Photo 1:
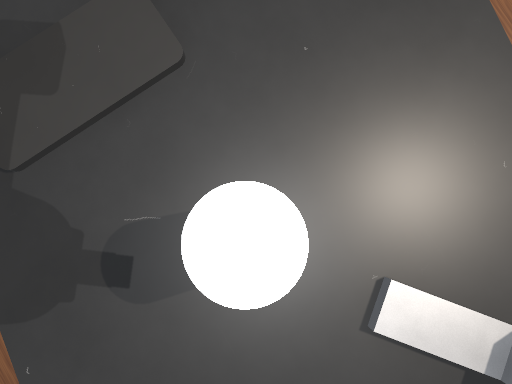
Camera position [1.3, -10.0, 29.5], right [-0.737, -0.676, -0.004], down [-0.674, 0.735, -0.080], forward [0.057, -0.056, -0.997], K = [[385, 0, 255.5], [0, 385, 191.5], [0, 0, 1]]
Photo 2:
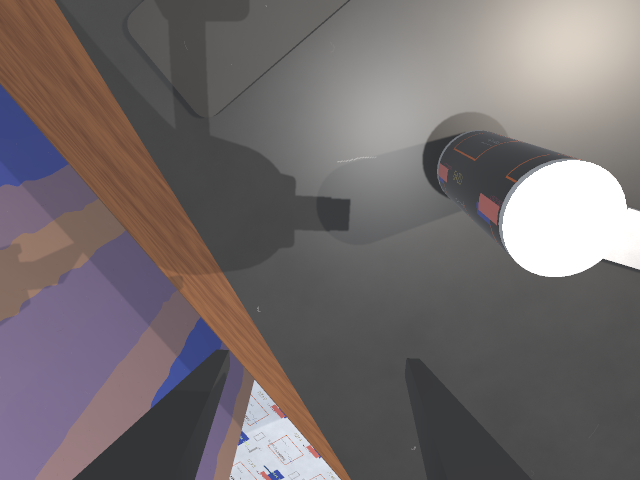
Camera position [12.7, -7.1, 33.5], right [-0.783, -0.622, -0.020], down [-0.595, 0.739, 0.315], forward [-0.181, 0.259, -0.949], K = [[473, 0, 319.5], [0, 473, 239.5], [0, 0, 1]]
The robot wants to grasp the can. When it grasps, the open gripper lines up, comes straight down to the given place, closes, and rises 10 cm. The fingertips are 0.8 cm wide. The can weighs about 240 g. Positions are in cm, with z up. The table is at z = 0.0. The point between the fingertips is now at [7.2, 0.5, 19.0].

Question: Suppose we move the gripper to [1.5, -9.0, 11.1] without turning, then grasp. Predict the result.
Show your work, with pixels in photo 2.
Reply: Open fingertips: [473, 199] and [602, 205]
Their height above the table: 11.1 cm
Way in: clear.
The fingers overlap it by 2.3 cm from their tips.
Width at the pads: 5.2 cm
Once gripped, the pads press on it head-on.
Weight: about 240 g
Center of mass: [508, 188], 0.2 cm horizontally from the middle of where it's gripped
The pads can hold that.
Answer: It's held firmly, and lifts cleanly.

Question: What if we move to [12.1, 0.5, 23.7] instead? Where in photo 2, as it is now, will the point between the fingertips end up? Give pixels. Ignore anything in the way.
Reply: [152, 358]

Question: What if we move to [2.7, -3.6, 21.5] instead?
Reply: [519, 398]
